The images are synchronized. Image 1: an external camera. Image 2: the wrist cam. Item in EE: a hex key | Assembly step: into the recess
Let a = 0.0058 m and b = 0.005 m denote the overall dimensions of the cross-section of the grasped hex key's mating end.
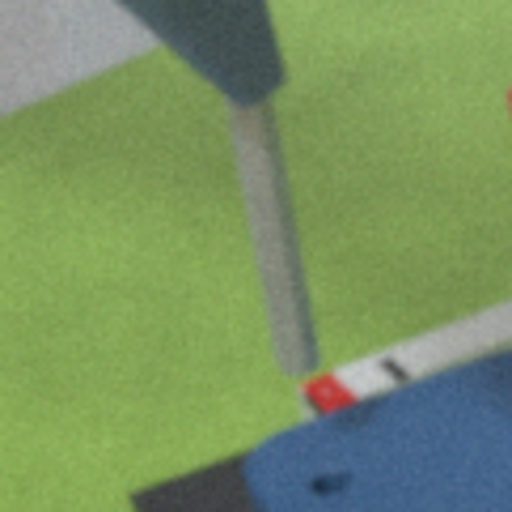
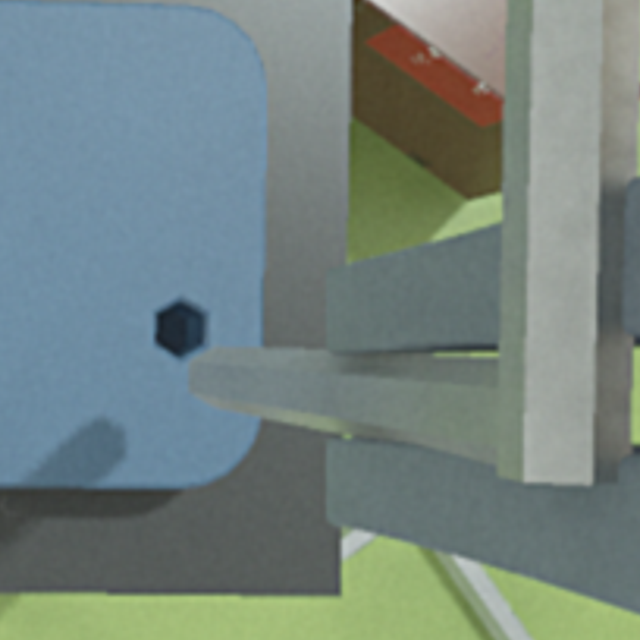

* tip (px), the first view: [299, 367]
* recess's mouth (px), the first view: [330, 480]
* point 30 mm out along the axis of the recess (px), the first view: [279, 277]
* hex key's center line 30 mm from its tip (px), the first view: [257, 144]
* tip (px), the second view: [214, 376]
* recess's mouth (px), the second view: [181, 329]
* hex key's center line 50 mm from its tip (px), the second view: [417, 401]
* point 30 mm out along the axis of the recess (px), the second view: [288, 313]
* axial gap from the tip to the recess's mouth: 14 mm
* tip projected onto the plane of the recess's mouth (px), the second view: [170, 378]
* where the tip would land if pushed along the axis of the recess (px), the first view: [323, 460]

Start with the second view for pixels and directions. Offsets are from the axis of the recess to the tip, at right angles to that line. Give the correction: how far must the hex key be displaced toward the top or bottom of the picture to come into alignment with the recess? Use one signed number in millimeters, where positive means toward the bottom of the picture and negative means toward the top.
-5 mm

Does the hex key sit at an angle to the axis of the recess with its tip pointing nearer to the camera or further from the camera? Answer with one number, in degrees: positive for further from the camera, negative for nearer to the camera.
4

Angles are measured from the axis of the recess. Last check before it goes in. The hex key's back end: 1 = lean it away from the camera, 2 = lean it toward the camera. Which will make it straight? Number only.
1

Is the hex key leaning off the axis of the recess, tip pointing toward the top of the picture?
yes

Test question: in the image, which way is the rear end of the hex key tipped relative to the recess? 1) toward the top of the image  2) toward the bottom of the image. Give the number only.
2

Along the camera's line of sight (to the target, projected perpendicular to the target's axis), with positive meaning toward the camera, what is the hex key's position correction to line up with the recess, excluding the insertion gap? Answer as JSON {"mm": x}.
{"mm": -2}

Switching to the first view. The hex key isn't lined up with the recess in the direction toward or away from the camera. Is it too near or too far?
Too far

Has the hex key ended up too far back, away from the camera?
Yes
